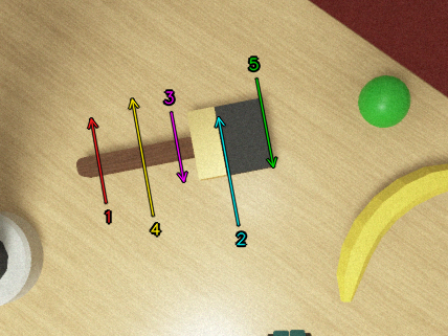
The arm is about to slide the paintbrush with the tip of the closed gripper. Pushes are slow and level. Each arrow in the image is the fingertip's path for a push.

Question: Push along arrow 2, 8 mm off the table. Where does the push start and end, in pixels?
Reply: From (238, 225) to (218, 117)

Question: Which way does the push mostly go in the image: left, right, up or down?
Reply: up

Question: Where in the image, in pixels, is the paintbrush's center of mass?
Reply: (198, 146)

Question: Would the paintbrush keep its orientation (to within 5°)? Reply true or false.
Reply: false
